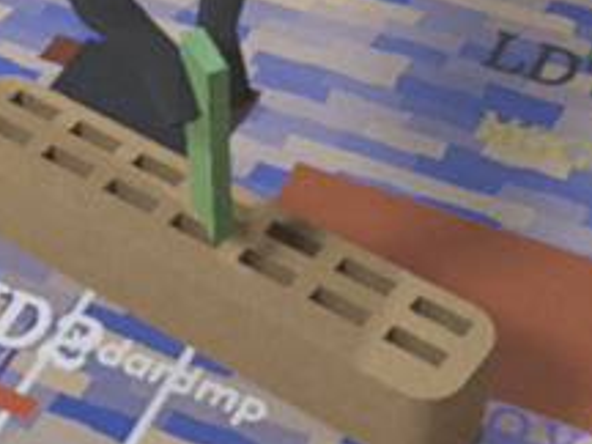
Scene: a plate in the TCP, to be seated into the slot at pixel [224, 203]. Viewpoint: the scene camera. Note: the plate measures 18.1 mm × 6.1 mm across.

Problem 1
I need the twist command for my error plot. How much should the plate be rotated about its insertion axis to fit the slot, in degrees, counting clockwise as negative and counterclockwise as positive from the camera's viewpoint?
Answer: 31°
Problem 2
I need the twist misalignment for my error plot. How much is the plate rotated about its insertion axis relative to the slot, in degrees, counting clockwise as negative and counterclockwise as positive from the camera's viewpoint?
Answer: -31°
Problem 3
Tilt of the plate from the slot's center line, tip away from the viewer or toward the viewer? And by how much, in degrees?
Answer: 0 deg
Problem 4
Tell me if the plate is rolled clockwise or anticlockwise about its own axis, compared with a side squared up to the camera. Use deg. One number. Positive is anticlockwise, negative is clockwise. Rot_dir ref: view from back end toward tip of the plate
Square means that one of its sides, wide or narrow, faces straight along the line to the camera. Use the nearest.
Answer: 21
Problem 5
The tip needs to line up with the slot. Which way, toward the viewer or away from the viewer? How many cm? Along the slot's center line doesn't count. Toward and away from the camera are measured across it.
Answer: 1.62 cm away
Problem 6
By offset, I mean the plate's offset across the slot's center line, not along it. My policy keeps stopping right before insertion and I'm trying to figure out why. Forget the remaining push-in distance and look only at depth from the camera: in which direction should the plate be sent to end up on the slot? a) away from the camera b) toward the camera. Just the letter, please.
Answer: a
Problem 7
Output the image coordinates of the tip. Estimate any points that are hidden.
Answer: [212, 219]
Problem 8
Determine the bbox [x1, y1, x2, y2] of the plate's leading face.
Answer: [190, 196, 233, 243]
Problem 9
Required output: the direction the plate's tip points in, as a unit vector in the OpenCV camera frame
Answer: [0.06, 0.71, 0.70]
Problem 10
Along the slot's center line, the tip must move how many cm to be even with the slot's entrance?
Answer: 1.05 cm
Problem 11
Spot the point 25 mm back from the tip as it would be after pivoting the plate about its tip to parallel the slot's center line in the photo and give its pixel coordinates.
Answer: [209, 160]
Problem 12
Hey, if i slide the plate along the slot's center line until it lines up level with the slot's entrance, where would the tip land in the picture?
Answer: [213, 243]
